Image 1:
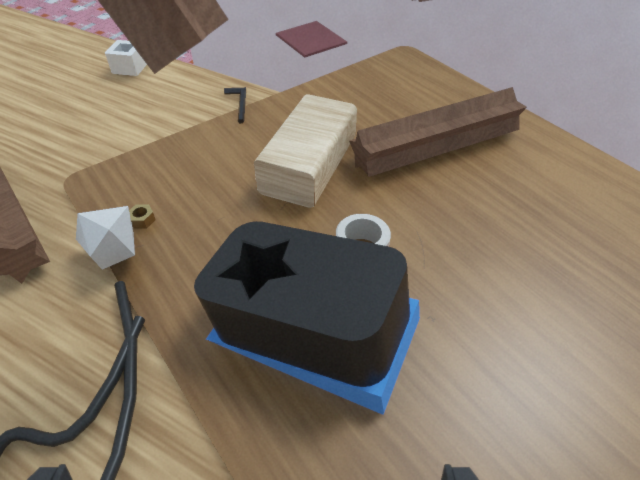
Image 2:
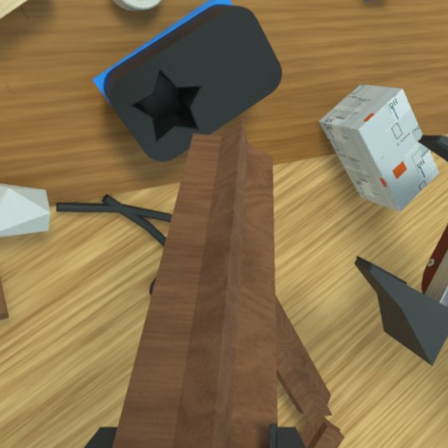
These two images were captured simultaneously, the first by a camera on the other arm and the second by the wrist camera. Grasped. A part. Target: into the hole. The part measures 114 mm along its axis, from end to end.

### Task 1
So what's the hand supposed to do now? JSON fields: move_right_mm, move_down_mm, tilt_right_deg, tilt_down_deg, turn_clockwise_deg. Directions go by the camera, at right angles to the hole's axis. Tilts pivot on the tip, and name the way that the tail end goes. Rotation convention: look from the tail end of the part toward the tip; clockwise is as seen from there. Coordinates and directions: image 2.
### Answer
{"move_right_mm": -1.3, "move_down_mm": 2.4, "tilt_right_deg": 21, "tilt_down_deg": -12, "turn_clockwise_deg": -27}
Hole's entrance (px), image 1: (258, 264)
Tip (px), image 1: (188, 48)
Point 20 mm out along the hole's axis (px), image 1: (246, 231)
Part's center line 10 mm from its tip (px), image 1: (166, 17)
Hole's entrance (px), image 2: (170, 107)
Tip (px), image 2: (229, 156)
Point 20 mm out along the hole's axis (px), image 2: (178, 115)
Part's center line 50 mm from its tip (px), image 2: (218, 248)
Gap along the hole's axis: 95.1 mm
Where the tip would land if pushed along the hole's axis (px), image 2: (172, 102)
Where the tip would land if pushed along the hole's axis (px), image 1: (264, 263)
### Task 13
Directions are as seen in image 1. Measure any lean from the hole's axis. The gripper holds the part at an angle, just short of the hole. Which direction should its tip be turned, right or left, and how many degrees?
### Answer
Left, 17 degrees
